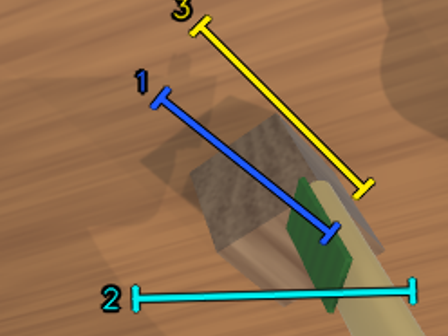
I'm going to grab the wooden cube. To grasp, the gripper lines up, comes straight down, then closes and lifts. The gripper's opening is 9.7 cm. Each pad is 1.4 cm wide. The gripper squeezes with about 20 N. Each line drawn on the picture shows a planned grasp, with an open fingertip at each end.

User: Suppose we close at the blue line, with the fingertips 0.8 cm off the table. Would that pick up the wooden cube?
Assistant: Yes
